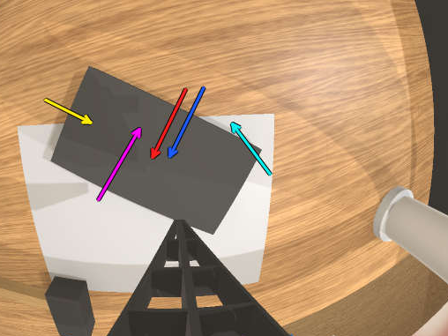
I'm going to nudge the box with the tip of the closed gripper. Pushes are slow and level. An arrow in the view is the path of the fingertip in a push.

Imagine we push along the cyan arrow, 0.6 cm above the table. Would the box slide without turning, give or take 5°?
No
